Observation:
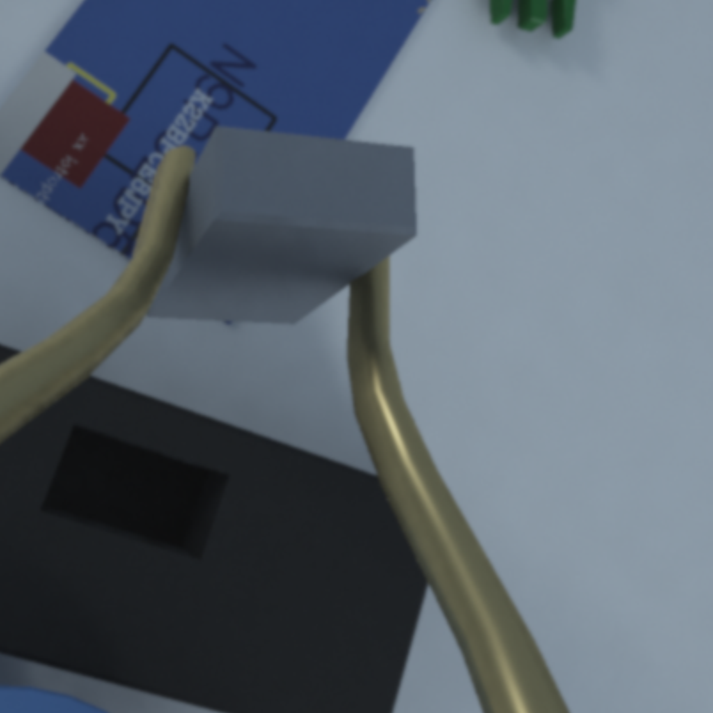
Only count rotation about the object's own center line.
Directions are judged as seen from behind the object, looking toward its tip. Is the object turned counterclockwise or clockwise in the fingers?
Counterclockwise

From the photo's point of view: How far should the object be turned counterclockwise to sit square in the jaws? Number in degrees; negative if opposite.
-17

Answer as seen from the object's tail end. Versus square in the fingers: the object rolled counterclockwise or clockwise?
Counterclockwise

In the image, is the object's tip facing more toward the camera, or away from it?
Away
